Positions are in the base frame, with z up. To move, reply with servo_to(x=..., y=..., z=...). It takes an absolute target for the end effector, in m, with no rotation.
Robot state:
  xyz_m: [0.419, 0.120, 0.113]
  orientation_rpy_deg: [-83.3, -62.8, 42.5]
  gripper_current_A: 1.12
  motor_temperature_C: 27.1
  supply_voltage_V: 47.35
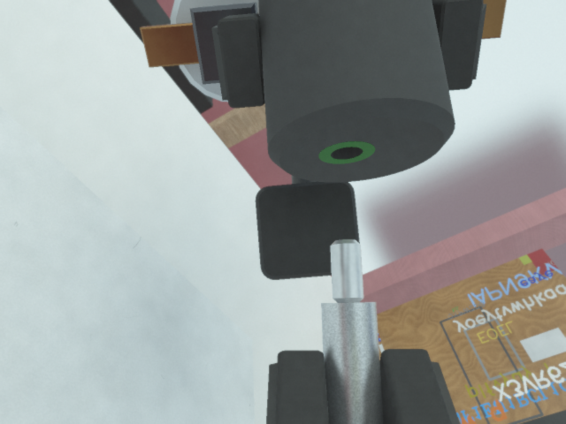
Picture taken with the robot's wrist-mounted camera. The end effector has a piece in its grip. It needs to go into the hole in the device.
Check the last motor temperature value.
27.1 C
